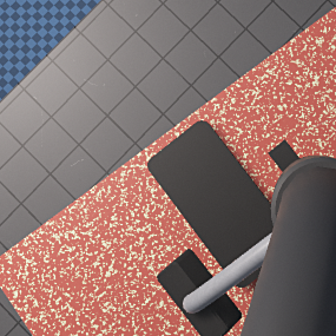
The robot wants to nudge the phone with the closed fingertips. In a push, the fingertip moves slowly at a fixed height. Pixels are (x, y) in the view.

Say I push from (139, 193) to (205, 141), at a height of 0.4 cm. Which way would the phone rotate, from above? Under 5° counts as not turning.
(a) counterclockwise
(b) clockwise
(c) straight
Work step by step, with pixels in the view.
In the view, it goes mostly right.
The center of mass is at (221, 202).
The push's line passes above the center of mass.
Pushing right, above the center of mass, turns it clockwise.
Answer: b
